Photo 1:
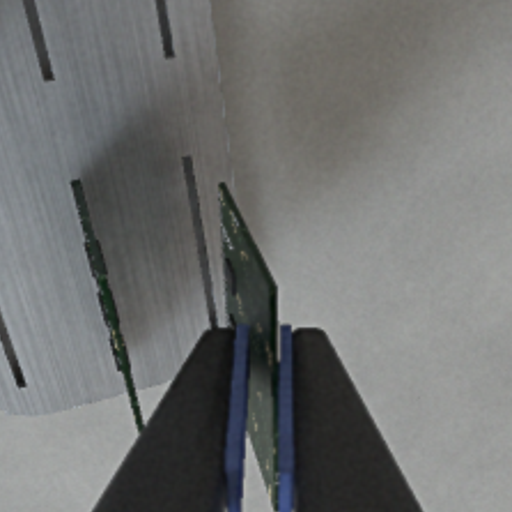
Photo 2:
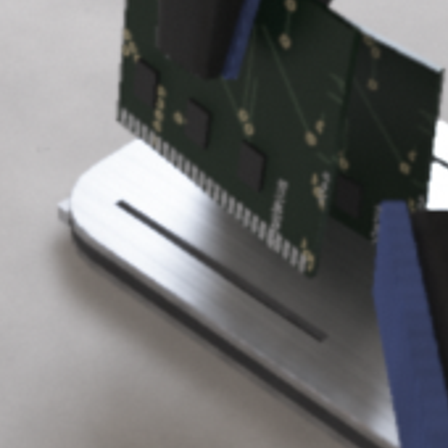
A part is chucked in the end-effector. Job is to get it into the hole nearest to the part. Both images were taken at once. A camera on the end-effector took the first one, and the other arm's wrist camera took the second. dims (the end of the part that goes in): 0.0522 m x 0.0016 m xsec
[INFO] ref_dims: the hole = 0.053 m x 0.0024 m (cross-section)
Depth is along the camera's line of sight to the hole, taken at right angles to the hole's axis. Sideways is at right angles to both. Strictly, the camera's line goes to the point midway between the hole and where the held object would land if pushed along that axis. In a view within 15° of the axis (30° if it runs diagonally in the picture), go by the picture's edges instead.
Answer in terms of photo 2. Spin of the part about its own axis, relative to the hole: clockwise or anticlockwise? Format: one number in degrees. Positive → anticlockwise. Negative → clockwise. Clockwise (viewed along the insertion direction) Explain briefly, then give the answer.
Across its leading end, its midline runs from [121, 121] to [310, 276]
Matched to the hole, that would run from [112, 126] to [319, 270]
So it's rolled about 5° clockwise
Final answer: -5
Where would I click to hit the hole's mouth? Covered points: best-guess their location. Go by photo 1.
[202, 253]
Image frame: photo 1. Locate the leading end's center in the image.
[227, 286]
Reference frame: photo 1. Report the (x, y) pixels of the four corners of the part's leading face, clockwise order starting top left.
[217, 185], [224, 184], [235, 374], [229, 375]
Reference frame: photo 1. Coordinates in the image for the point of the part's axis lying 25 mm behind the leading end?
[248, 341]
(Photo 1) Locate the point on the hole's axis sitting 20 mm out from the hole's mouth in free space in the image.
[222, 292]
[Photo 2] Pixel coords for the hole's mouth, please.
[216, 267]
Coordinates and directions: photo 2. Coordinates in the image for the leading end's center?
[211, 195]
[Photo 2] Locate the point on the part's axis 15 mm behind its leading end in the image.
[220, 127]
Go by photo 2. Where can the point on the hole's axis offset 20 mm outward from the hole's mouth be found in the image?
[217, 183]
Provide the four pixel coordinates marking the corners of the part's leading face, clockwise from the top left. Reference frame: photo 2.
[118, 123], [125, 120], [314, 274], [307, 278]
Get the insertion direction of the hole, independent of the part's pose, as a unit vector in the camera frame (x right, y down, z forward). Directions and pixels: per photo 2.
[0.02, 0.75, 0.67]
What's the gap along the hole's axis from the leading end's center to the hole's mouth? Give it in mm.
18.4 mm
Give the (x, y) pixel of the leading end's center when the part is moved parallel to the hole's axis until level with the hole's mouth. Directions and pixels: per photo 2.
[211, 271]
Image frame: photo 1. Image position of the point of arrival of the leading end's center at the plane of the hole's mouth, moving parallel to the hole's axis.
[208, 251]
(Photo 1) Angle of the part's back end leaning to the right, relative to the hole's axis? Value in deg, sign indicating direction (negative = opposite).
-3
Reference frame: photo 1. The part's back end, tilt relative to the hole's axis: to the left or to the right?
left
